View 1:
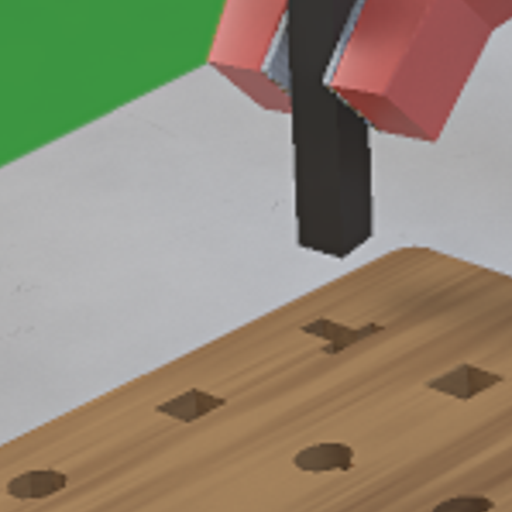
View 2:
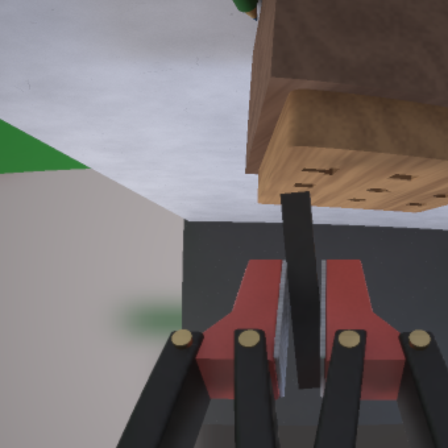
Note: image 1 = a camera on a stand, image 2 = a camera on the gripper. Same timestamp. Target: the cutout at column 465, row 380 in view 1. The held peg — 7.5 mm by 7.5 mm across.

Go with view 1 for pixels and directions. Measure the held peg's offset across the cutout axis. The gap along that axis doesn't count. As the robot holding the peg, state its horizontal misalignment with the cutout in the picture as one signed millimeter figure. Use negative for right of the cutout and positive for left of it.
+15.3 mm
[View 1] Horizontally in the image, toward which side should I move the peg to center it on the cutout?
The right.
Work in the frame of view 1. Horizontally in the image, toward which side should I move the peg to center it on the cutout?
The right.
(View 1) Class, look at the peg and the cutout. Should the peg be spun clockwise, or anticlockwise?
clockwise
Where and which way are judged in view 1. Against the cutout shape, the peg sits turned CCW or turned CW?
CCW
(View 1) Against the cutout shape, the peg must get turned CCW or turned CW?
CW
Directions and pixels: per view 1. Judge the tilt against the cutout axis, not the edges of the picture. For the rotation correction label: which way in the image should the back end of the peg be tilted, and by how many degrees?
Left, 3.8°
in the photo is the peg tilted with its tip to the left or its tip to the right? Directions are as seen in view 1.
left
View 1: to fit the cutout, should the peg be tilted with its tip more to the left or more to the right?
right
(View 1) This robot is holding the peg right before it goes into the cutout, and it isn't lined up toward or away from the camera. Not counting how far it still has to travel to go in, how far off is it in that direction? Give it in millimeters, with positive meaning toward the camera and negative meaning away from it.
-31.3 mm
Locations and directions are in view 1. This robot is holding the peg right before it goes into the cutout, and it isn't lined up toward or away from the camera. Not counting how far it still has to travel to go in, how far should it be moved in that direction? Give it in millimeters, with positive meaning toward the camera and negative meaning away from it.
+31.3 mm
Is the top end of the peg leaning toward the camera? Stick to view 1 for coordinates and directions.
Yes
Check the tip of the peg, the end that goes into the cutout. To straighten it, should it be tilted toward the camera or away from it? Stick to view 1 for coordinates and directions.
Toward the camera
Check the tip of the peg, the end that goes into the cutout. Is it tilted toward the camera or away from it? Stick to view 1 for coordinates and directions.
Away from it
